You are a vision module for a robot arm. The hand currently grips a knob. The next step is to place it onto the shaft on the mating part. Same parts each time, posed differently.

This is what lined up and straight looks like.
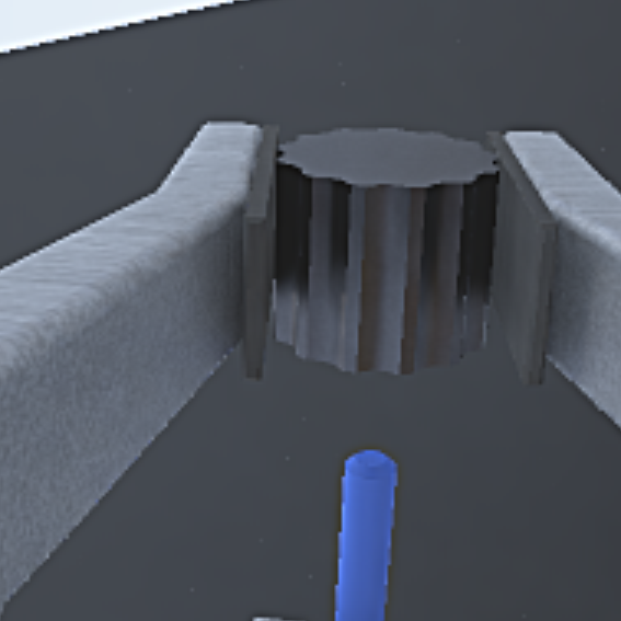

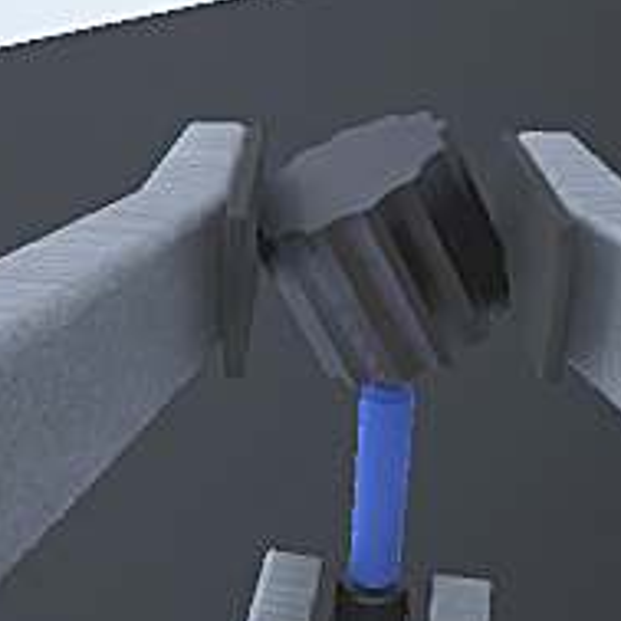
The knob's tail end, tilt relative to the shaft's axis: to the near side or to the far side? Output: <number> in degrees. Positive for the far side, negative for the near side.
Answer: -9

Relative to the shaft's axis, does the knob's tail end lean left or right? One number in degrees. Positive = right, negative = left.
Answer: -27

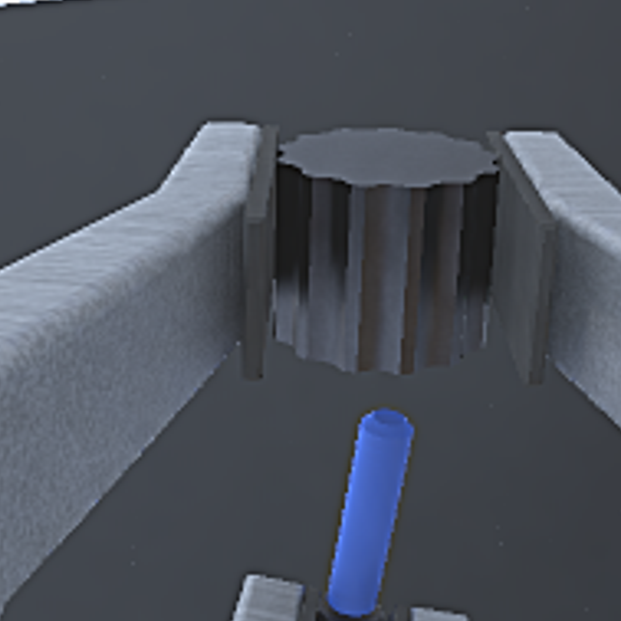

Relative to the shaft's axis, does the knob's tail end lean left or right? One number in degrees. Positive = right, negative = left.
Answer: -6

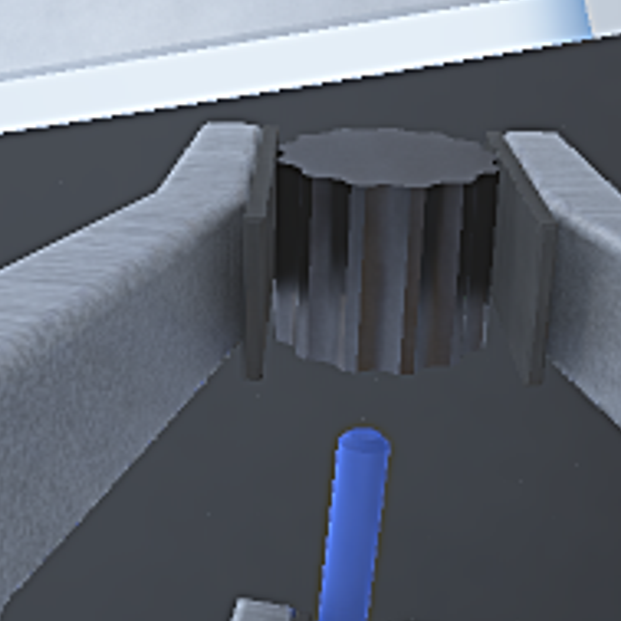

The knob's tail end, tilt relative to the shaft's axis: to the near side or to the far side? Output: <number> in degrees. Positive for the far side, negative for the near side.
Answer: -7

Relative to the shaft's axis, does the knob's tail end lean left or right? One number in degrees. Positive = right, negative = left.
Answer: -3

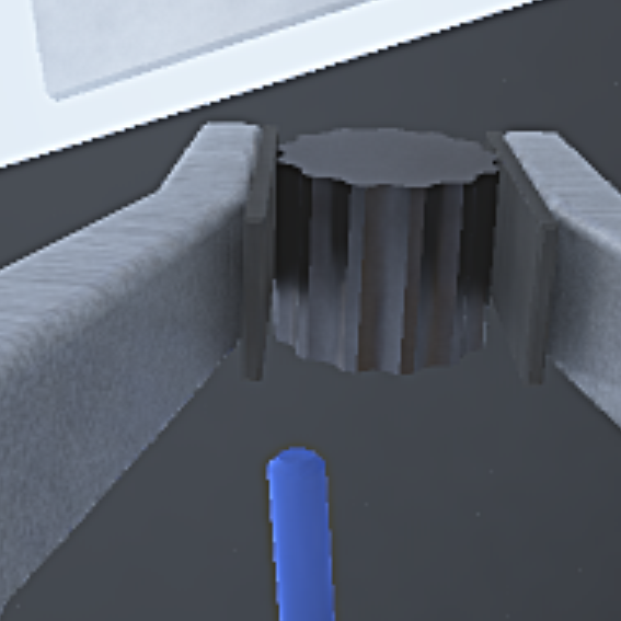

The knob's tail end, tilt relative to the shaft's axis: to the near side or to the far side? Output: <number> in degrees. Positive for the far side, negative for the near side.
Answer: -6

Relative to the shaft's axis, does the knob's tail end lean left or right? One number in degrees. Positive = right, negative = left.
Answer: 5

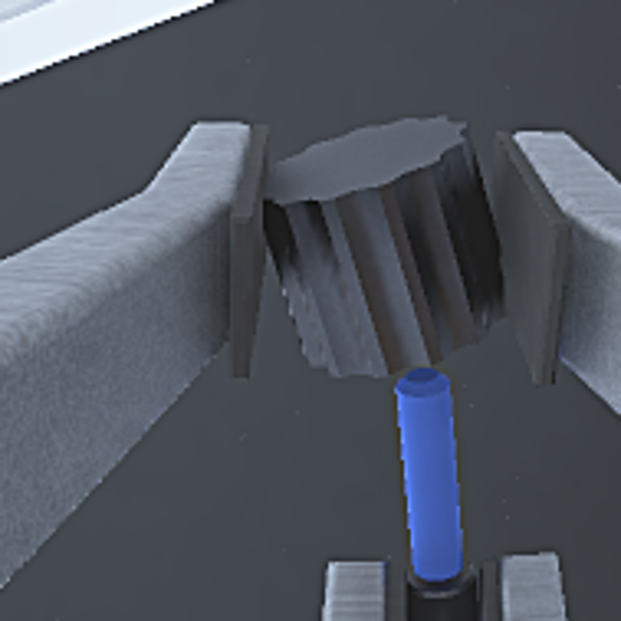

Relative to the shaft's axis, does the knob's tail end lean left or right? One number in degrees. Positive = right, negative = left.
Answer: -10

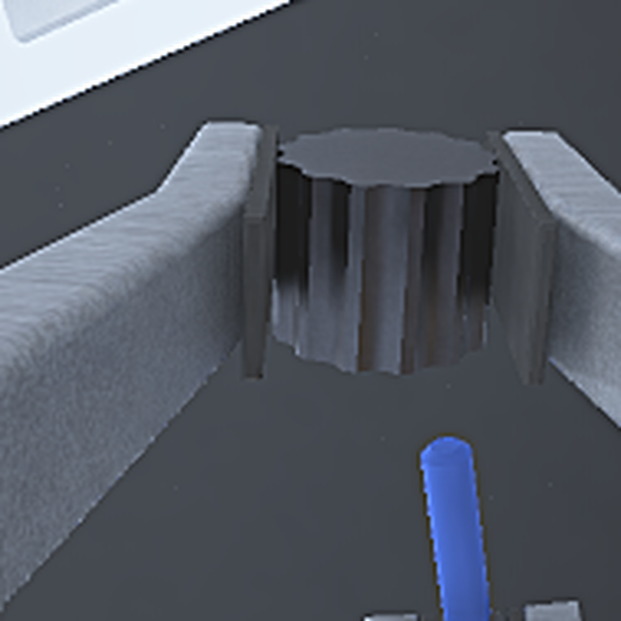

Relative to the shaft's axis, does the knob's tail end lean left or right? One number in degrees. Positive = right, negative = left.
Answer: 11

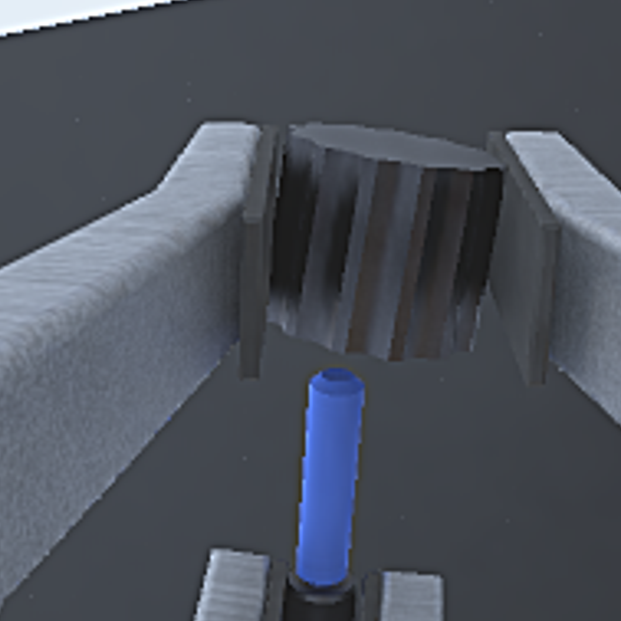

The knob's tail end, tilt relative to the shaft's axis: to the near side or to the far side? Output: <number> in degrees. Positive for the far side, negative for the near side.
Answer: 5

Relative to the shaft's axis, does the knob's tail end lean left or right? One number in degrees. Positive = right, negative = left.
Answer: 5
